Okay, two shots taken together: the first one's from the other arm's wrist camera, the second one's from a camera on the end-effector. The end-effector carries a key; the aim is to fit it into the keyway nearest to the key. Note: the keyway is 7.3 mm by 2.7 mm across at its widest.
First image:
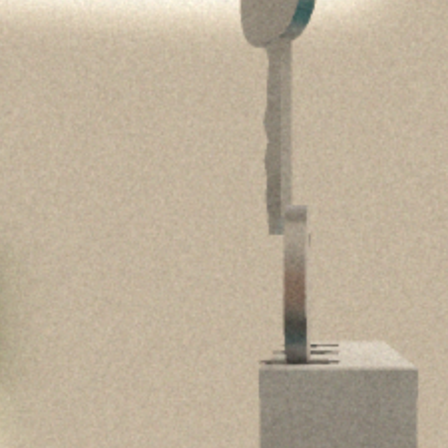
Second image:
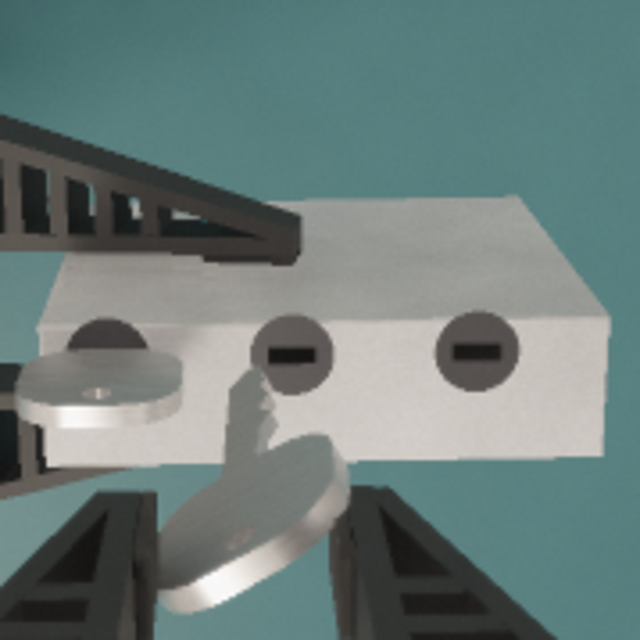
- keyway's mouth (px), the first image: [305, 352]
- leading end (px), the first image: [276, 234]
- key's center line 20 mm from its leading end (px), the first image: [277, 117]
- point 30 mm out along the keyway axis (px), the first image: [305, 188]
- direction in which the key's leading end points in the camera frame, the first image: [-0.01, 0.99, 0.12]
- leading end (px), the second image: [255, 374]
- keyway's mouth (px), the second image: [292, 355]
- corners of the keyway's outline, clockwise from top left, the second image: [267, 347], [316, 346], [317, 363], [267, 364]
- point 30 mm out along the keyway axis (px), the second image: [301, 431]
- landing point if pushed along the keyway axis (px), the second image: [253, 325]
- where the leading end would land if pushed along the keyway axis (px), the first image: [277, 354]

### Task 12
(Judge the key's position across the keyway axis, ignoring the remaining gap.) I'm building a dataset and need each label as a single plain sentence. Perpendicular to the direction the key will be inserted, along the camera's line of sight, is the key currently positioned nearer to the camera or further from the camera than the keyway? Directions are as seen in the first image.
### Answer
It is positioned nearer to the camera.

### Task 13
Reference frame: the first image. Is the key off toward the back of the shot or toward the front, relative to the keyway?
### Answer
Toward the front

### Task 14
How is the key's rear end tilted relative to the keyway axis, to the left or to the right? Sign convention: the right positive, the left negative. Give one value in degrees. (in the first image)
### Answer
0

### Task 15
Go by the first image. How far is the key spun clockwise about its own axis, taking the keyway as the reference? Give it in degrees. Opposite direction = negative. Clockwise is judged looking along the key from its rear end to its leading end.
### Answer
-31

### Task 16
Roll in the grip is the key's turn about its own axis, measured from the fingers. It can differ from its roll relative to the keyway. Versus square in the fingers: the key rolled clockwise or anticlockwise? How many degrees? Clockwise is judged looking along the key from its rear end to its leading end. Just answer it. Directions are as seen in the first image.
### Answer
anticlockwise, 31 degrees
